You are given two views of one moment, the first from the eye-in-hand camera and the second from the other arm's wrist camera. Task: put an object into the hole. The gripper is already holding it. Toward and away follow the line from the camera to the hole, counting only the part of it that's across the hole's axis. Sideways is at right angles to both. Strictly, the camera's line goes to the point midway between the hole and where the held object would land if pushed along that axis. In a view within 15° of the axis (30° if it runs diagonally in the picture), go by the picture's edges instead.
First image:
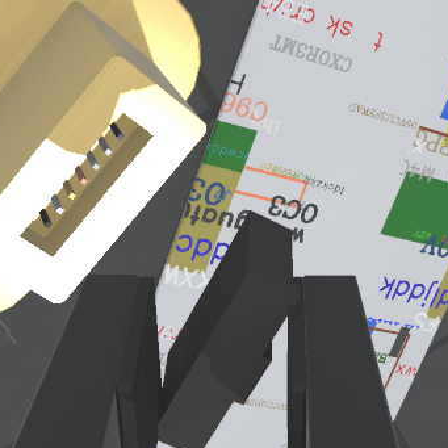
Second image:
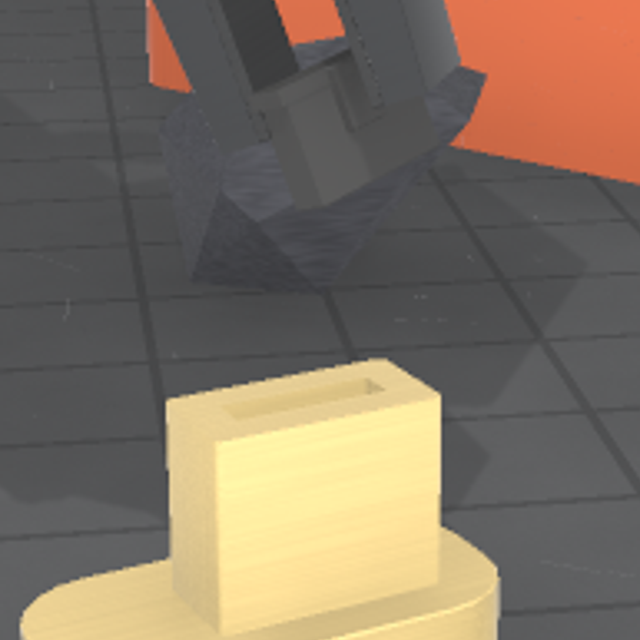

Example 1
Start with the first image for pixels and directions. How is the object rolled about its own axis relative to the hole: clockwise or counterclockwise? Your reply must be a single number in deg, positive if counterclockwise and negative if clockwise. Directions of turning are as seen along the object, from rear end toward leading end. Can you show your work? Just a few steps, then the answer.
Across its leading end, its midline runs from (207, 283) to (248, 301)
Matched to the hole, that would run from (210, 278) to (244, 305)
So it's rolled about 16° counterclockwise
=> +16
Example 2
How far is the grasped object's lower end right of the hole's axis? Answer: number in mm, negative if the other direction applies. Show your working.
Leading end at (227, 292), hole at (86, 186)
Gap along the axis ≈ 29.9 mm
Pushed straight in, it lands at (158, 185)
Its miss has a component of 62.3 px right
Scale that way ≈ 7.71 px/mm
Offset = 62.3 / 7.71 = 8.1 mm
=> +8.1
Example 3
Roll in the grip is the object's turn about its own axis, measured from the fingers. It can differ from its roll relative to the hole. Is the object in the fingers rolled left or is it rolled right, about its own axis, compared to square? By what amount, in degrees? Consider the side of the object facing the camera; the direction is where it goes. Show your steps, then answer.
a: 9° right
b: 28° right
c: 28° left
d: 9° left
Across its leading end, its midline runs from (207, 283) to (248, 301)
Square in the fingers, that would run from (205, 292) to (250, 292)
So it's rolled about 28° right
=> b
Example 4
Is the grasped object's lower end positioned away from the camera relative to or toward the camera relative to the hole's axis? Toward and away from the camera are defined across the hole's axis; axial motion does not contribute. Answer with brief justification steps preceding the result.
The first image: leading end at (227, 292), hole at (86, 186)
The second image: leading end at (370, 178), hole at (303, 398)
Let g be the gap along the axis, d the offset away from the first image's camera, and s the offset to the right in the first image
s ≈ 8.1 mm
In the first image it looks 17.0 mm out along the axis: 0.43 g + 0.9 d - 0.06 s = 17.0
In the second image it looks 26.2 mm out along the axis: 0.93 g - 0.36 d + 0.03 s = 26.2
Solving: g = 29.9 mm, d = 5.1 mm
=> away
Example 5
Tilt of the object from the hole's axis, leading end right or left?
right
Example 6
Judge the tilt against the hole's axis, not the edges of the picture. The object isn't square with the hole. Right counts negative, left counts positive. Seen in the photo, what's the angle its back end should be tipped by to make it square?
-19°
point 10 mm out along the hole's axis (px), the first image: (103, 218)
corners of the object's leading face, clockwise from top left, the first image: (250, 208), (292, 228), (207, 368), (167, 351)
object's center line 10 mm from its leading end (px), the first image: (223, 342)
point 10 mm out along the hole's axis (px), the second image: (302, 323)
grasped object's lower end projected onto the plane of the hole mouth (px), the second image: (371, 410)
